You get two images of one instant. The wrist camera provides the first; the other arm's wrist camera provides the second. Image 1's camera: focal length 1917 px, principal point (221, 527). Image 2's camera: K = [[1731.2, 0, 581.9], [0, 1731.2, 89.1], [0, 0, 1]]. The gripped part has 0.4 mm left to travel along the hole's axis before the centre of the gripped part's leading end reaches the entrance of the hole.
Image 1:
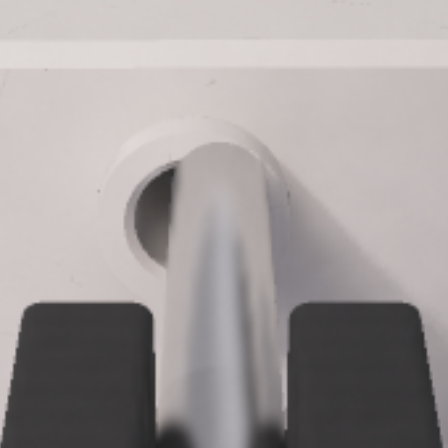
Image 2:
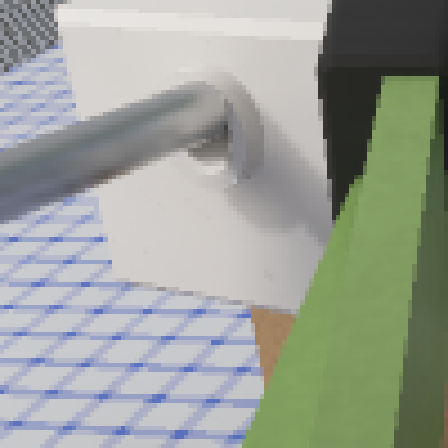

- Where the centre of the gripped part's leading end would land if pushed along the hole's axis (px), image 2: (205, 108)
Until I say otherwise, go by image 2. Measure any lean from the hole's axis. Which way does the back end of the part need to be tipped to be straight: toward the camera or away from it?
The back end needs to be tipped away from the camera.
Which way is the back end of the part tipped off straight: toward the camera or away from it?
The back end is tipped toward the camera.
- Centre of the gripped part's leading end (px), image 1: (219, 188)
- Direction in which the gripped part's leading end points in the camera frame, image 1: [0.00, -0.48, 0.87]
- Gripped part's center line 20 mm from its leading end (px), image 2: (81, 156)
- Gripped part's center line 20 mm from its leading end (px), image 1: (220, 280)
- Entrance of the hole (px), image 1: (193, 224)
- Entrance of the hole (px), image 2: (198, 131)
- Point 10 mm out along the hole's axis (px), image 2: (140, 160)
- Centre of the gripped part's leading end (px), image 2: (203, 109)
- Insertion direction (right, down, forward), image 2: [0.53, -0.33, 0.78]
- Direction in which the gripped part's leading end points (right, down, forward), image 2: [0.53, -0.26, 0.80]
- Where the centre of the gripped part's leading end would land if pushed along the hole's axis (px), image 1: (219, 186)
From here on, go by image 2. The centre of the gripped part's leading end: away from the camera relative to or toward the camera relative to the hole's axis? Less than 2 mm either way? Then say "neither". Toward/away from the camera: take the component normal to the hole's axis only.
Toward
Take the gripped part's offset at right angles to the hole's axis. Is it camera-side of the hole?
Yes.
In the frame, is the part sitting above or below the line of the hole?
Above
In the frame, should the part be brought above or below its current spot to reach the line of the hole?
Below
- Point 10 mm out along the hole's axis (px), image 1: (192, 276)
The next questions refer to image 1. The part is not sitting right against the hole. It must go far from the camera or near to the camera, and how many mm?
Far from the camera, by 3 mm.
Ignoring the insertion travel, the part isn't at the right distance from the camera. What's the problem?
It's too close to the camera.
